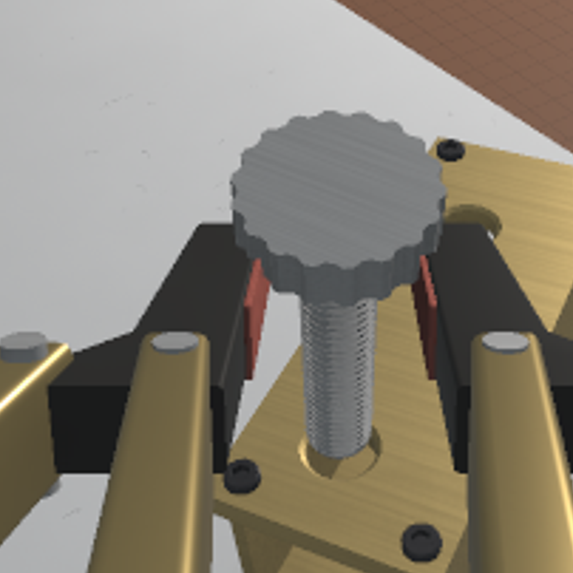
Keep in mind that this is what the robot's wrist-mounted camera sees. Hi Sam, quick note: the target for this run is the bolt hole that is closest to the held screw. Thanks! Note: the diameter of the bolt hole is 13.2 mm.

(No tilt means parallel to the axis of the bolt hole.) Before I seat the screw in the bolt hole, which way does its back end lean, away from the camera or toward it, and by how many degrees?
Toward the camera, by 9 degrees.
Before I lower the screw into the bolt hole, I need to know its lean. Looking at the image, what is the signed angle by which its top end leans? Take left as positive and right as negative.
-3°
